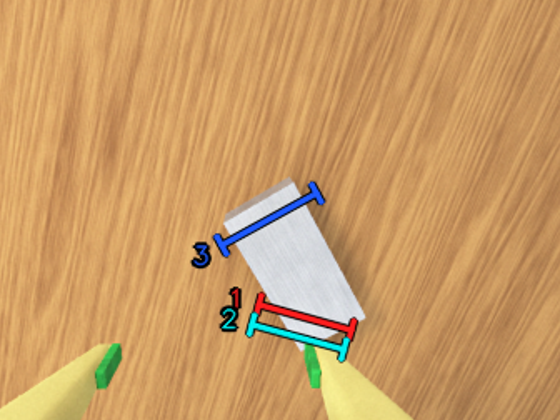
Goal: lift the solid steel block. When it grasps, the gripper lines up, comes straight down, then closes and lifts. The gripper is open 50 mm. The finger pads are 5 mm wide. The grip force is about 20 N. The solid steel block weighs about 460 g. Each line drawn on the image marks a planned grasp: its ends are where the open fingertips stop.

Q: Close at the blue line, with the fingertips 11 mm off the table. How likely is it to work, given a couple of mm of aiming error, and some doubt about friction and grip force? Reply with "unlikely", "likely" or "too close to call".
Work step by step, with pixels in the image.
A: Open fingertips: [221, 245] and [316, 193]
Way in: clear.
The fingers overlap it by 12 mm from their tips.
Width at the pads: 34 mm
Once gripped, the pads press on it head-on.
Weight: about 460 g
Center of mass: [295, 265], 25 mm horizontally from the middle of where it's gripped
The pads can hold that.
Answer: likely
